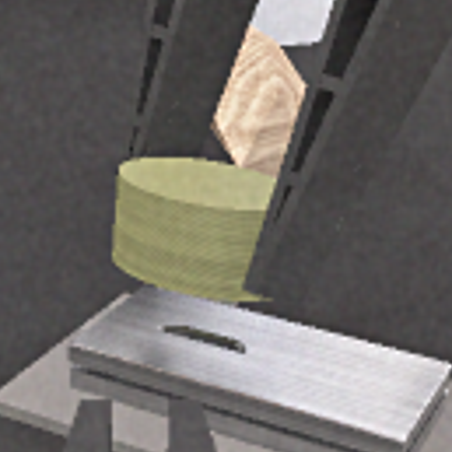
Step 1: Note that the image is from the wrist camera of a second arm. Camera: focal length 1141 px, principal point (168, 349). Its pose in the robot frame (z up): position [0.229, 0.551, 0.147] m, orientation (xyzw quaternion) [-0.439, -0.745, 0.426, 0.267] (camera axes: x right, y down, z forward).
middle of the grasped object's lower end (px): (199, 295)
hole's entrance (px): (205, 337)
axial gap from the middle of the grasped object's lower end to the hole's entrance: 11 mm
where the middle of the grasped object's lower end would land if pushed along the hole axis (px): (197, 337)
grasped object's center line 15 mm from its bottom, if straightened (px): (201, 236)
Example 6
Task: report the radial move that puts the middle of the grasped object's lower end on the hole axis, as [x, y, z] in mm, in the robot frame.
[-1.1, 1.7, 0.0]
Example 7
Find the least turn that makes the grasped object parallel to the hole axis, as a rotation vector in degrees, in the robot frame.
[2, -1, 0]
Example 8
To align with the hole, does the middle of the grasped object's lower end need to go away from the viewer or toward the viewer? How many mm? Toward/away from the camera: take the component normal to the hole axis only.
0 mm
